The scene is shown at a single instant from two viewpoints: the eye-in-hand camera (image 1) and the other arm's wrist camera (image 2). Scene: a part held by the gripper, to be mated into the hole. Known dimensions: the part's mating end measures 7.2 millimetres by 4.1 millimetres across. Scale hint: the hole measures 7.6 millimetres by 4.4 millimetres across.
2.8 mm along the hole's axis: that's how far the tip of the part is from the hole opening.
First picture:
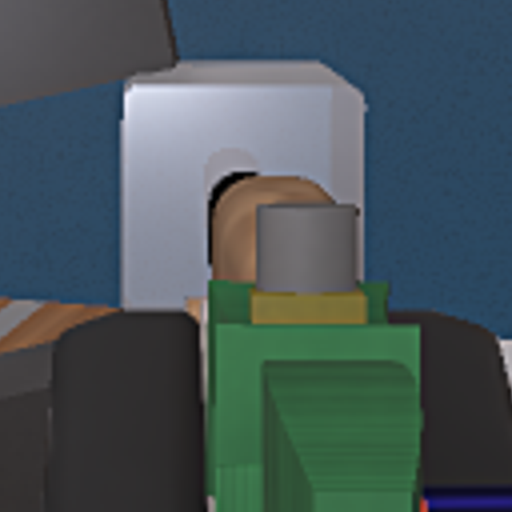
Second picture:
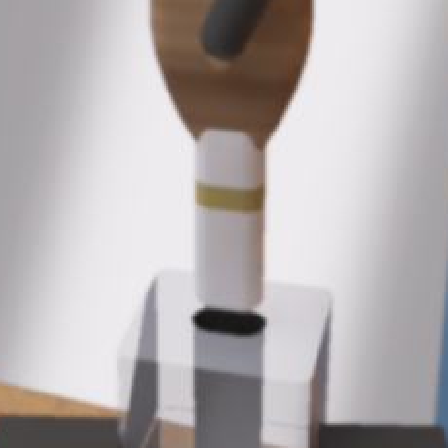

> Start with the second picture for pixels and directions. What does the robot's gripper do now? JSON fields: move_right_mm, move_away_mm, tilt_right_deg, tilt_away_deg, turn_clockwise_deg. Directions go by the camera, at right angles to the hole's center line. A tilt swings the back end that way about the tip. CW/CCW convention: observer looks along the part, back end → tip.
{"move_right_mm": 0.0, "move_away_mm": 0.0, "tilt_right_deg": 0, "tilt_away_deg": 0, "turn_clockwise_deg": 0}
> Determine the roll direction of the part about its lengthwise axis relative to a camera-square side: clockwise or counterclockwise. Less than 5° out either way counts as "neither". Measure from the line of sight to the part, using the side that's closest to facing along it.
clockwise
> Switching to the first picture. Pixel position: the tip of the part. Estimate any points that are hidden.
(245,236)
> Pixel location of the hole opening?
(243,229)
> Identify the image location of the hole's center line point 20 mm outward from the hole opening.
(260,279)
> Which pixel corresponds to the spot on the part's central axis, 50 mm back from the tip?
(305,412)
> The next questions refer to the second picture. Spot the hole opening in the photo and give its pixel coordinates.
(228,320)
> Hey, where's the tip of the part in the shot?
(229,297)
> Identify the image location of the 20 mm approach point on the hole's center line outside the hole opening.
(230,149)
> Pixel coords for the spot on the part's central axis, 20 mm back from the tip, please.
(230,122)
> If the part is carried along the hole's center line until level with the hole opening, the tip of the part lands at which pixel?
(228,320)
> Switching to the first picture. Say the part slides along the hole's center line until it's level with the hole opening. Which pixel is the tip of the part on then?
(243,229)
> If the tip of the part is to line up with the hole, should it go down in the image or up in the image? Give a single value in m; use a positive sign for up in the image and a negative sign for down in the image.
0.000
